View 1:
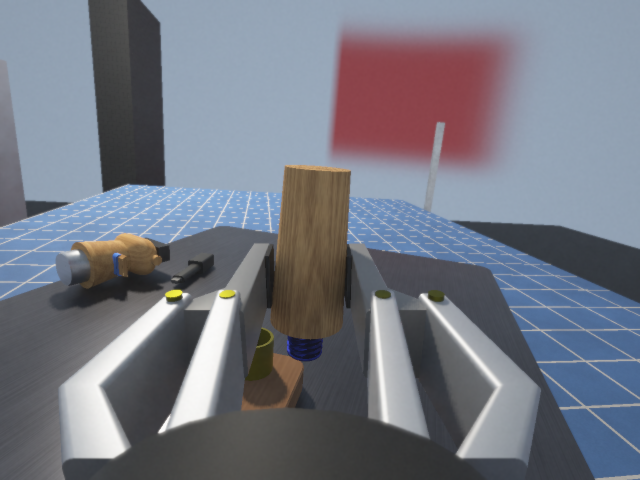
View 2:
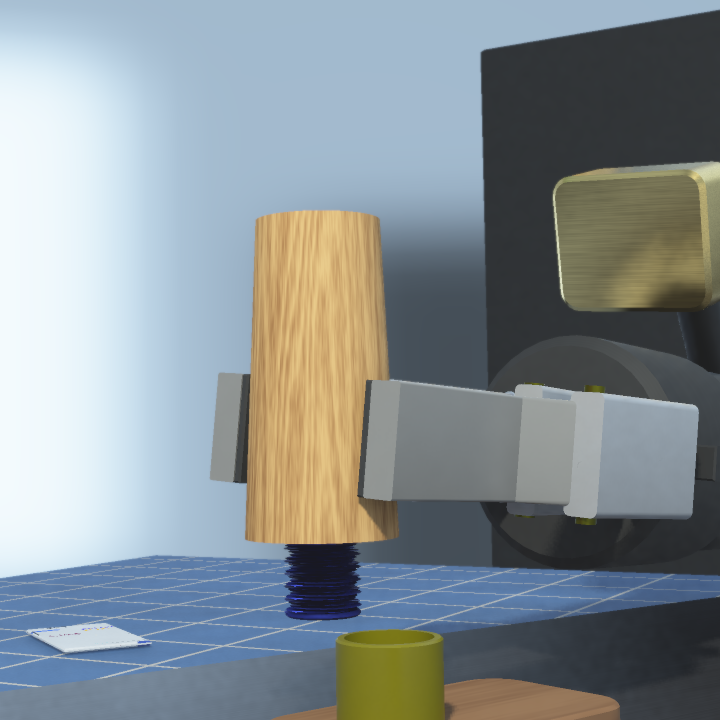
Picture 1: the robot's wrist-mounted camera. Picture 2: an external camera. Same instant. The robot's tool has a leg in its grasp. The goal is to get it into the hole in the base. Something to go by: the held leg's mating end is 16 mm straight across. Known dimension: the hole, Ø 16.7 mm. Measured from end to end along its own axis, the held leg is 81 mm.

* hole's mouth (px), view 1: (253, 336)
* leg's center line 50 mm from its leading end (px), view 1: (312, 243)
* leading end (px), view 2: (323, 615)
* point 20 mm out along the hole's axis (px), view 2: (387, 528)
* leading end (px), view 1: (304, 351)
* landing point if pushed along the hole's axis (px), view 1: (304, 353)
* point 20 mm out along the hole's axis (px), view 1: (254, 297)
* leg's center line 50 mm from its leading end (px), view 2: (319, 369)
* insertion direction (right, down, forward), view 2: [0.02, 1.00, -0.05]
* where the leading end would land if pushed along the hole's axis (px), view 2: (323, 619)

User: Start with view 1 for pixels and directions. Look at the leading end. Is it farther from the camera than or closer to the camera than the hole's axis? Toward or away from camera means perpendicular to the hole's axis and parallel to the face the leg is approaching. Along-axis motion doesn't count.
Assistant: closer

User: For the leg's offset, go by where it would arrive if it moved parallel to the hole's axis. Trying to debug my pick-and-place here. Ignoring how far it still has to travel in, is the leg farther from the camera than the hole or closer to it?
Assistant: Closer
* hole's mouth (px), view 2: (389, 637)

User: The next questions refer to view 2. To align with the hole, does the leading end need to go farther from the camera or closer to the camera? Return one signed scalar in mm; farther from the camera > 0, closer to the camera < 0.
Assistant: -23.9

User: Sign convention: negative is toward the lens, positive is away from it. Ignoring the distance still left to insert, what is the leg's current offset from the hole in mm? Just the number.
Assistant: 23.9

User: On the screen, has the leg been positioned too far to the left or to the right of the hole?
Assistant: It has been positioned too far to the left.

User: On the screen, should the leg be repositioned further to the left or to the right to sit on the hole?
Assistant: It should be repositioned further to the right.
